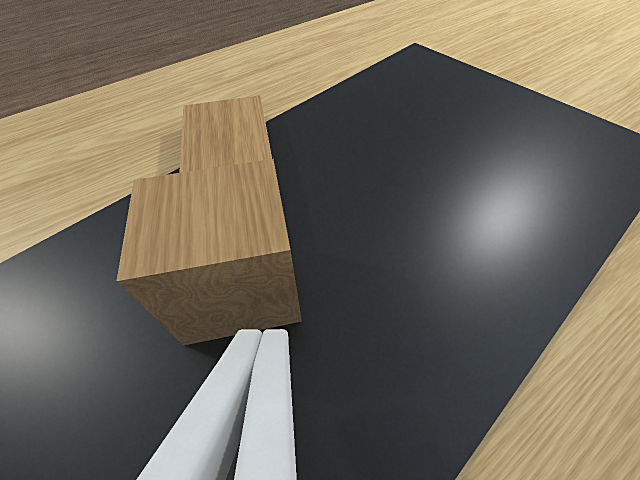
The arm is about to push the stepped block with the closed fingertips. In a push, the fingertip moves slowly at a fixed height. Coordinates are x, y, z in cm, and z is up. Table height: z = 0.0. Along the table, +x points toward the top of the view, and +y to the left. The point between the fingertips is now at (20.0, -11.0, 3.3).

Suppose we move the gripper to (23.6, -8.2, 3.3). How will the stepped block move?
It slides, and turns clockwise by about 10° (seen from above).

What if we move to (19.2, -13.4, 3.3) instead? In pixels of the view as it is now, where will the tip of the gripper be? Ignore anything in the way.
(335, 375)

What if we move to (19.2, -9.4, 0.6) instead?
(229, 393)

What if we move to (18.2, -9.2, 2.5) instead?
(206, 413)

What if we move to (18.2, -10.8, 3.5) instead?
(249, 409)

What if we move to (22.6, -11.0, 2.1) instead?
(274, 294)

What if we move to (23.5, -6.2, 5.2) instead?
(125, 233)
